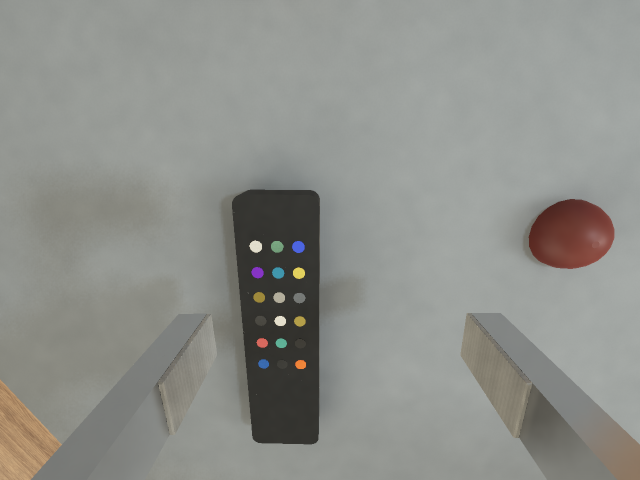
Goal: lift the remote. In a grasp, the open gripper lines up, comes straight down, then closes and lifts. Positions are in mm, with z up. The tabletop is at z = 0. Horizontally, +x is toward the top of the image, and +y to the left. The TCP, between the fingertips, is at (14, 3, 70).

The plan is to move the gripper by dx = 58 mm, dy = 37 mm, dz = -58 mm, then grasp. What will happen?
It slips out as the fingers close.

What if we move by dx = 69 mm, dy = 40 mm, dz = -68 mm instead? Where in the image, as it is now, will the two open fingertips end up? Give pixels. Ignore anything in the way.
(176, 157) and (356, 154)

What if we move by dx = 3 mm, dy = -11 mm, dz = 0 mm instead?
(240, 328) and (492, 327)
